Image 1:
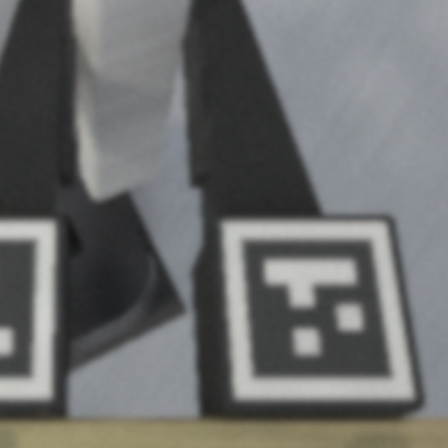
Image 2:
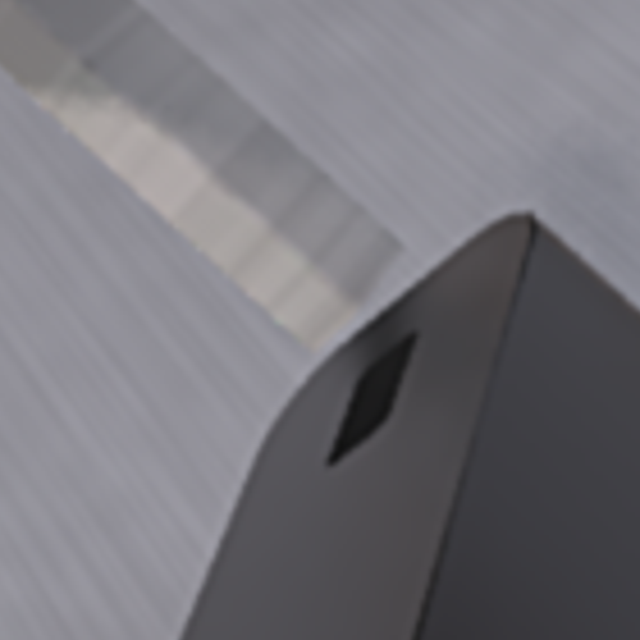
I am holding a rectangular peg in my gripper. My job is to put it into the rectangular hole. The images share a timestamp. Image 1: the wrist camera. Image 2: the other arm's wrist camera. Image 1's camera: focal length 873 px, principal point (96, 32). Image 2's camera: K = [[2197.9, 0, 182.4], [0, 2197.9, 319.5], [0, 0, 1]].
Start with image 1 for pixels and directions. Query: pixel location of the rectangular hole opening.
(42, 248)
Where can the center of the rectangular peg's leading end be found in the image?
(119, 171)
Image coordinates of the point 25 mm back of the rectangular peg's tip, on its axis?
(124, 110)
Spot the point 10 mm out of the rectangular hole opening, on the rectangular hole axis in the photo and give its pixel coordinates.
(31, 240)
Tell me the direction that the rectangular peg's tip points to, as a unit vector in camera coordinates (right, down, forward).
[0.00, 0.48, 0.88]
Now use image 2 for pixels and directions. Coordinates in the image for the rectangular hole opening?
(372, 398)
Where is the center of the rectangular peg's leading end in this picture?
(360, 299)
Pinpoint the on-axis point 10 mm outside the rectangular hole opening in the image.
(270, 309)
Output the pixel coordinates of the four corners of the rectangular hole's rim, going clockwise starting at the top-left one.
(359, 374), (421, 324), (387, 424), (321, 474)
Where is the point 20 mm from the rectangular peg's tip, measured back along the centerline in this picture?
(175, 130)
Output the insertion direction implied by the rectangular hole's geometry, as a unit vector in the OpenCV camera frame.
[0.75, 0.64, 0.19]
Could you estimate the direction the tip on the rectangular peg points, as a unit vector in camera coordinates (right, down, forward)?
[0.74, 0.67, 0.02]
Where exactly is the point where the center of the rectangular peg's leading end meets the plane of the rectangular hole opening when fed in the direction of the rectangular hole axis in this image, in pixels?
(372, 310)
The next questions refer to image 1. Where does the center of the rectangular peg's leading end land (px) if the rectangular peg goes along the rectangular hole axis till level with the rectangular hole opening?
(120, 173)
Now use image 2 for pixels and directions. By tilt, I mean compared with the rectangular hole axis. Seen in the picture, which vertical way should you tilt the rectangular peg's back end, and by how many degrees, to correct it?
Down, 2°
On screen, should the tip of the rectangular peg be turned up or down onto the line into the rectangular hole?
up
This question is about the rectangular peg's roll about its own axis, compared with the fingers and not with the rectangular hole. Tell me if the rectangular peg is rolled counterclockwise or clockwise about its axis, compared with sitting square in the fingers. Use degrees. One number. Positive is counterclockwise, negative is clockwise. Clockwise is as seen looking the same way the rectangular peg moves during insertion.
23
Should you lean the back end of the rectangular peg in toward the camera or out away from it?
toward
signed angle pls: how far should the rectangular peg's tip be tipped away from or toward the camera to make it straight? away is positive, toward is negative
+10°
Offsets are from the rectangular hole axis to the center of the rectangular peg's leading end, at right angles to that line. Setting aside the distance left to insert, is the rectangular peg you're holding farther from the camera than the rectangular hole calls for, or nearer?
Farther
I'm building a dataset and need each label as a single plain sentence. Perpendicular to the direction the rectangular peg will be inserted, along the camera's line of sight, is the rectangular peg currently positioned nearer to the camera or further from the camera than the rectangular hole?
It is positioned further from the camera.
